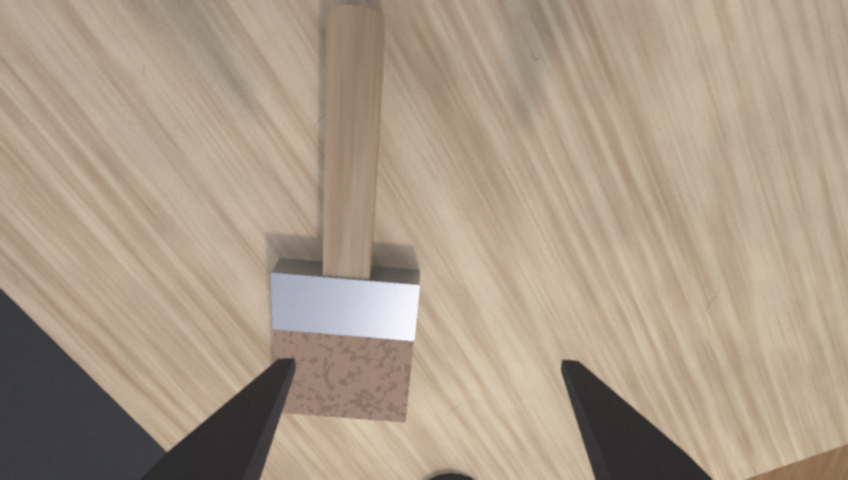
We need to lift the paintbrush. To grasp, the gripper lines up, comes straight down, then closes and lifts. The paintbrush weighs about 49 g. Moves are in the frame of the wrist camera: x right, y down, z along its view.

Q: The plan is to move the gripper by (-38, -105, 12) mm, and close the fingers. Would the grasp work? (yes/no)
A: yes
